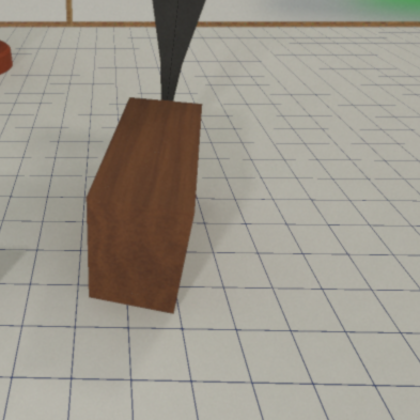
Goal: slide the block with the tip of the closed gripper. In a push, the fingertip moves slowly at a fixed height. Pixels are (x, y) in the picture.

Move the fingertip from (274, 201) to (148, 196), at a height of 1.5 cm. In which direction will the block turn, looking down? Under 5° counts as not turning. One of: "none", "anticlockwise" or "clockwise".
anticlockwise
